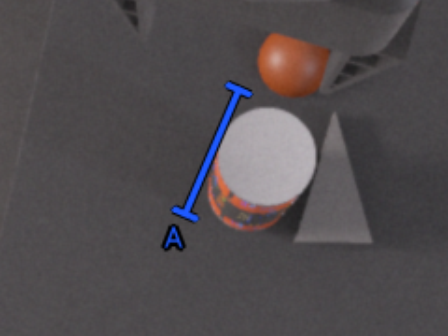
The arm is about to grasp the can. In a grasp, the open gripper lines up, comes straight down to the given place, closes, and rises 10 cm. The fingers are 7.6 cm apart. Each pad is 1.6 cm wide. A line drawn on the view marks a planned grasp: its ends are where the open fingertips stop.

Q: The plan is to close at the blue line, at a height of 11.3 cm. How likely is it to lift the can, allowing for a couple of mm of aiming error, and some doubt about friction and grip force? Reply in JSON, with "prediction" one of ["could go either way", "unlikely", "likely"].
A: {"prediction": "unlikely"}
